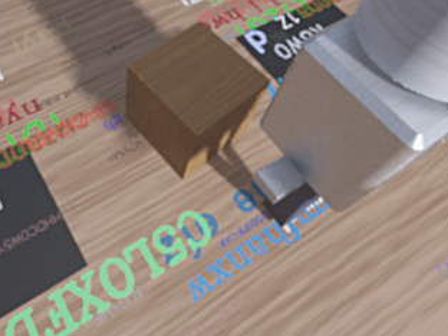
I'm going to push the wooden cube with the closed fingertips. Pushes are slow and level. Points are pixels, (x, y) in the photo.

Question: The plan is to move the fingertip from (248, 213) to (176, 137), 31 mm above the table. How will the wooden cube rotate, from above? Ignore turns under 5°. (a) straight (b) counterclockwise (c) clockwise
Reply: c
